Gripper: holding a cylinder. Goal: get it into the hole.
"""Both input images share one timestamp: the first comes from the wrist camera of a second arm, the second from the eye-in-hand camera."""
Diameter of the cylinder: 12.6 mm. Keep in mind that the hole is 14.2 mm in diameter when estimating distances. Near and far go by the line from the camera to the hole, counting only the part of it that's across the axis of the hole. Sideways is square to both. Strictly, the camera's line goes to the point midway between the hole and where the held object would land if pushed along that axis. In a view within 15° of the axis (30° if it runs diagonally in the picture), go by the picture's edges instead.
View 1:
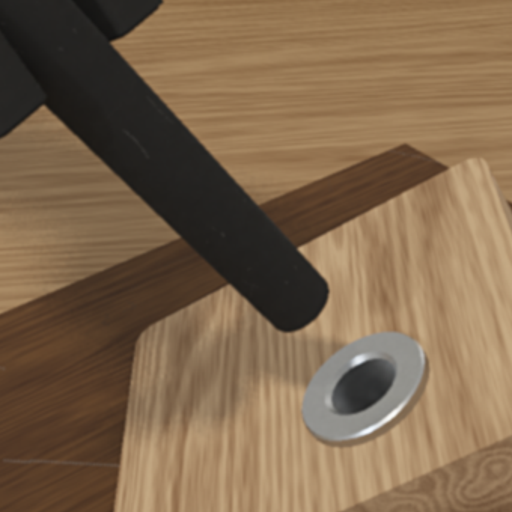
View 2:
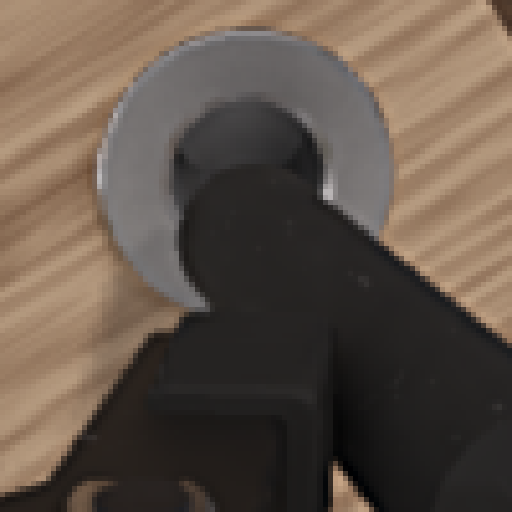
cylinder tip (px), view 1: (299, 303)
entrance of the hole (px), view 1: (360, 382)
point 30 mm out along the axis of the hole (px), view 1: (277, 274)
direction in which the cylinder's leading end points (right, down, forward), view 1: [0.48, 0.49, 0.73]
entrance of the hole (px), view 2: (248, 178)
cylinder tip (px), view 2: (253, 238)
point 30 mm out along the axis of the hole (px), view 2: (259, 258)
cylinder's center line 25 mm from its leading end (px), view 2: (317, 303)
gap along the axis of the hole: 22.3 mm
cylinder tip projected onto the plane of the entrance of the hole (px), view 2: (245, 180)
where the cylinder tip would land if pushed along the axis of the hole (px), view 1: (360, 382)
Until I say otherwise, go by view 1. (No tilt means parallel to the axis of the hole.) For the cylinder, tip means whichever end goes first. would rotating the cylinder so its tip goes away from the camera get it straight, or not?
no
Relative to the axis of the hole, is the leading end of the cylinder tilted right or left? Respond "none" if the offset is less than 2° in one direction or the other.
right
